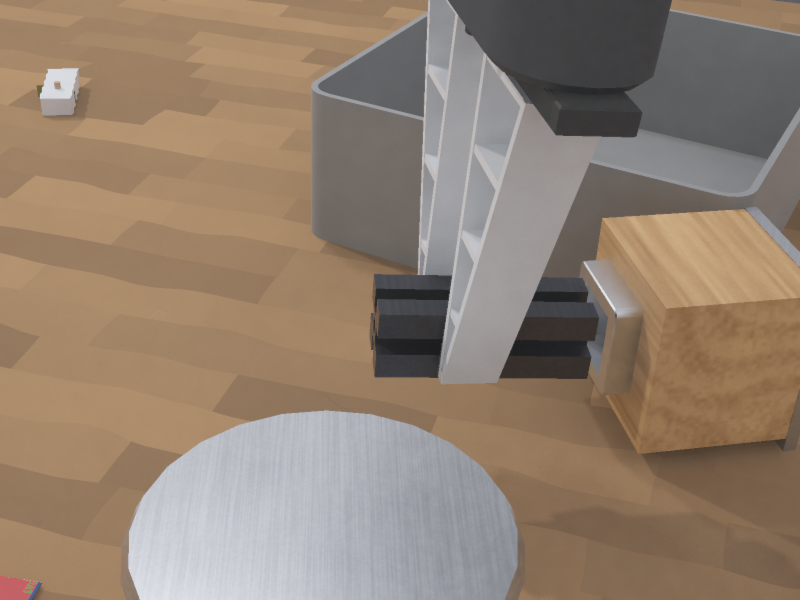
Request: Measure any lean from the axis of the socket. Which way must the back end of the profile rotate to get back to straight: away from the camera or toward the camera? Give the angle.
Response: Toward the camera, 4°
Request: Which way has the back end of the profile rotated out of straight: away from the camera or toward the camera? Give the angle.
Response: Away from the camera, 4°
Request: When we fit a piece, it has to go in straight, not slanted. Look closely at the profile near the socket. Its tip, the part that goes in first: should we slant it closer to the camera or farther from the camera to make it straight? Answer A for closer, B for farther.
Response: B
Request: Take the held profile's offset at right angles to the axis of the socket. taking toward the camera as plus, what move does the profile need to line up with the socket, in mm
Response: -28.1 mm
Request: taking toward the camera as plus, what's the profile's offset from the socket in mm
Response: +28.1 mm
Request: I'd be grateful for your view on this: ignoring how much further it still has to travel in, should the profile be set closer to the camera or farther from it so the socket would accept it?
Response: farther
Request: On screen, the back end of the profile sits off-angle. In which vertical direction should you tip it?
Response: Down
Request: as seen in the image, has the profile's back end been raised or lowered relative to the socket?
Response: it's been raised.
